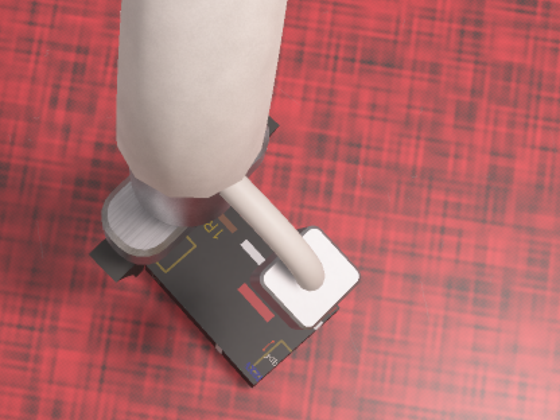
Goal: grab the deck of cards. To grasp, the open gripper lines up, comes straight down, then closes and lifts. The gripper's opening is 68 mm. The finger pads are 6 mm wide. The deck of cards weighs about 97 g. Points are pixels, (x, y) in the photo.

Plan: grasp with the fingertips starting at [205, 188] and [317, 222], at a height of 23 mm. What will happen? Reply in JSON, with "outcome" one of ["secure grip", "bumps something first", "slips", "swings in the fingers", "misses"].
{"outcome": "misses"}
